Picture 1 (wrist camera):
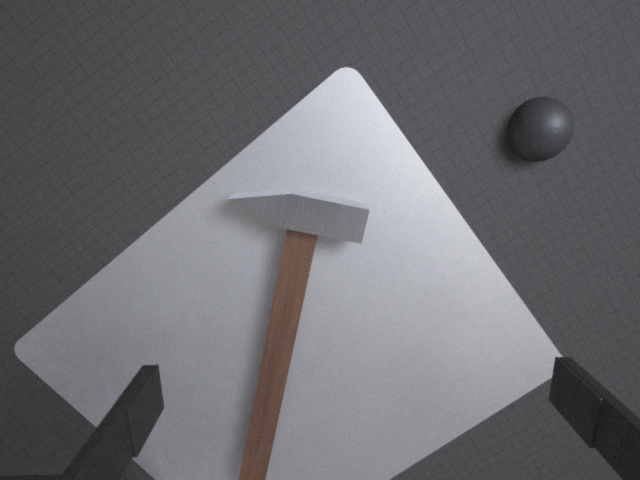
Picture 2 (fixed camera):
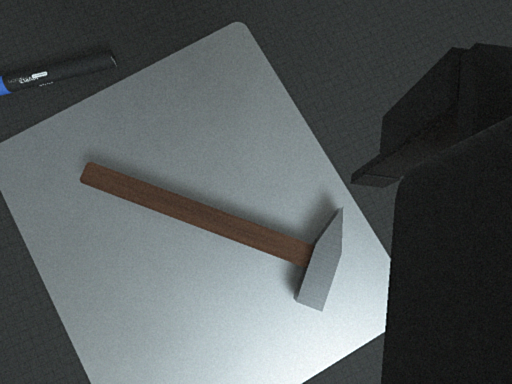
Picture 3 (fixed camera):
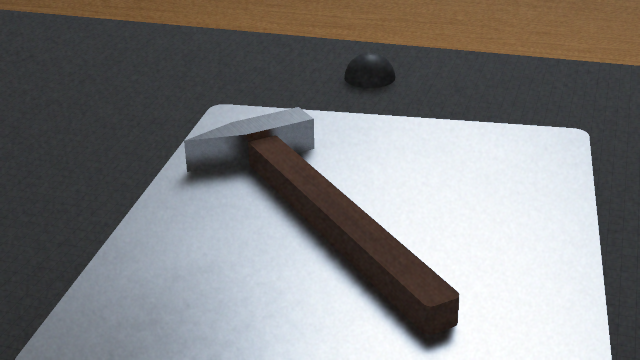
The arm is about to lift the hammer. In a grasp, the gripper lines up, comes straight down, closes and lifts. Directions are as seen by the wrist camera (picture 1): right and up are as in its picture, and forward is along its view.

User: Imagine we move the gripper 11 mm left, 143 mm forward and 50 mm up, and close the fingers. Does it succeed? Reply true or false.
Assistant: false

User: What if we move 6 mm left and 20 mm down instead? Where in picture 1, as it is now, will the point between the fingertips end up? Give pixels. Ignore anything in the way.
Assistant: (336, 455)

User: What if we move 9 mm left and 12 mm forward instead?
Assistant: (324, 368)

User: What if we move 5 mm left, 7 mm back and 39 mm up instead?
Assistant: (341, 239)
